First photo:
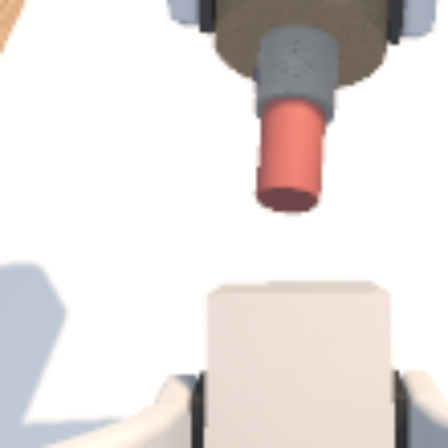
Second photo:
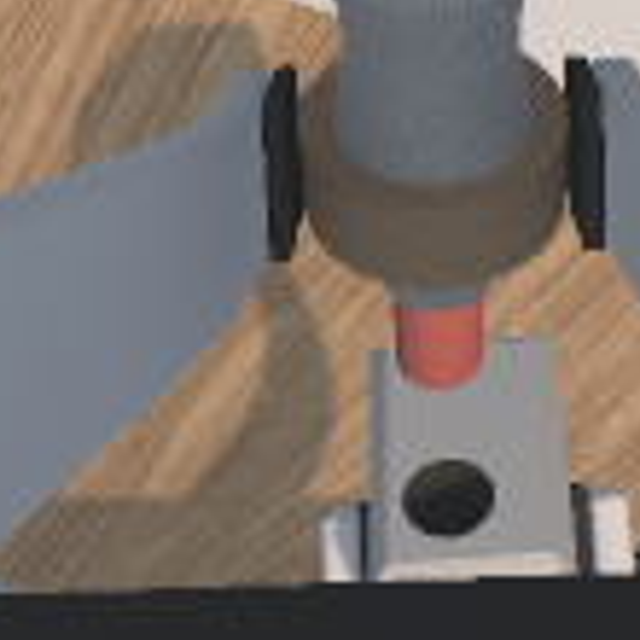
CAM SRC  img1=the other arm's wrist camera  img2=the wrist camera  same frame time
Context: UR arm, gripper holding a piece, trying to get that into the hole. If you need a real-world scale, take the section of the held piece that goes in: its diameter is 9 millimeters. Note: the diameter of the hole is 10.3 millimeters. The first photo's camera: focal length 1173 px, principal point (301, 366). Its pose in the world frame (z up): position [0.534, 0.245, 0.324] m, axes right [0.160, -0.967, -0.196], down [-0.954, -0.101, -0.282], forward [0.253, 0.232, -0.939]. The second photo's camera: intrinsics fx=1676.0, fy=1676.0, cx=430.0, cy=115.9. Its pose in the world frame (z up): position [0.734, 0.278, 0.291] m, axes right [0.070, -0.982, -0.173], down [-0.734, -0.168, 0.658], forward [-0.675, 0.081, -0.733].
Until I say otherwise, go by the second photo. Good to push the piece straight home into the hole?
Not yet. Swing the piece's tail end 5 degrees to the left, pivoting on its tip. Shift the piece 0.14 cm to the left and 0.55 cm nearer to the camera. Then slide it straight in.
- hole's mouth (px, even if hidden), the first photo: (281, 302)
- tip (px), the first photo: (287, 200)
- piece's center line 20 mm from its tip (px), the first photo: (297, 72)
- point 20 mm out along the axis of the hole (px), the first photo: (280, 161)
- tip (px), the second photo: (439, 358)
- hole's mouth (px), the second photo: (448, 497)
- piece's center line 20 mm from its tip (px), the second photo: (435, 223)
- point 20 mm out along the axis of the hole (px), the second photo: (429, 381)
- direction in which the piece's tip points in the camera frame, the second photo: [0.02, 0.75, 0.66]
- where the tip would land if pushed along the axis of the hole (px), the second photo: (454, 454)
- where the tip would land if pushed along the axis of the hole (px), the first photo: (288, 315)
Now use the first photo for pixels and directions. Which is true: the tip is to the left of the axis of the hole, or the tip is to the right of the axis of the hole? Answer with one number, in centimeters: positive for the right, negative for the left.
0.09
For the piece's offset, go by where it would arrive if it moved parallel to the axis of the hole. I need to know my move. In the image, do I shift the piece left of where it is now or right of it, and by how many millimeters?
Left of it, 0.9 mm
